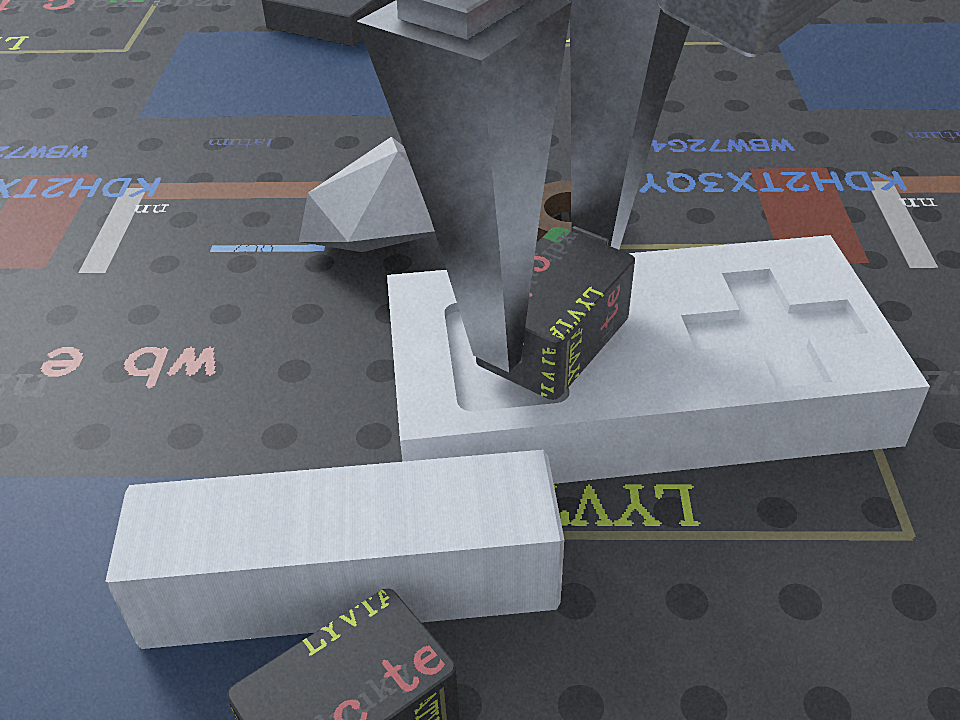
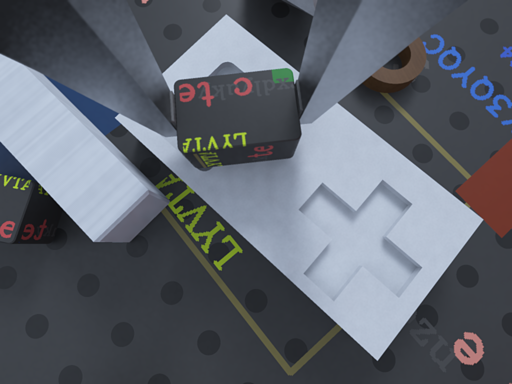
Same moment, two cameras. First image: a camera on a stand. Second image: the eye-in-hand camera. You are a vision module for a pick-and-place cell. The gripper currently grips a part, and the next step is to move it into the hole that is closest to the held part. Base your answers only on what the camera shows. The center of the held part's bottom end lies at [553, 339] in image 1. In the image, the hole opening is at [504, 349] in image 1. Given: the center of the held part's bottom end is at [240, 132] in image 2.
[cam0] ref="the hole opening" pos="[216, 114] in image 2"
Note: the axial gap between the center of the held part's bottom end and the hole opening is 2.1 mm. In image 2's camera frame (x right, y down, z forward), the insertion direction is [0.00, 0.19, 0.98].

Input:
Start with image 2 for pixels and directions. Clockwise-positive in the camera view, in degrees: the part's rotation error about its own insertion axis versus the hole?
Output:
42°
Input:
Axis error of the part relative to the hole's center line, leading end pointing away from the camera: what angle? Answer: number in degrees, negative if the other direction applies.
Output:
1
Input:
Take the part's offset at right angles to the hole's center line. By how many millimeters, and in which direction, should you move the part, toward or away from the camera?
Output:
12.1 mm away from the camera
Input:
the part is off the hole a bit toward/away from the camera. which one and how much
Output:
toward, 12.1 mm
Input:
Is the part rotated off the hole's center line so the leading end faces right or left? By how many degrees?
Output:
1 degree right
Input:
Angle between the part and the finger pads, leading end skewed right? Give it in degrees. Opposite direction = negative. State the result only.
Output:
2
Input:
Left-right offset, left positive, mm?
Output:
-8.9 mm
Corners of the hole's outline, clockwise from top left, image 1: [443, 303], [544, 294], [572, 401], [458, 412]
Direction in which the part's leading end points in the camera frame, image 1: [0.02, 0.71, 0.70]
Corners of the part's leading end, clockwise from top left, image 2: [190, 109], [285, 99], [293, 157], [194, 168]
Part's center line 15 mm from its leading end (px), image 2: [238, 118]
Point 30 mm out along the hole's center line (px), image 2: [204, 74]
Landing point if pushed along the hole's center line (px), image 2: [241, 134]
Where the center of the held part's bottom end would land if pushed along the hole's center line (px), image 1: [553, 344]
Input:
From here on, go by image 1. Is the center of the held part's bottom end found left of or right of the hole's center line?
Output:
Right
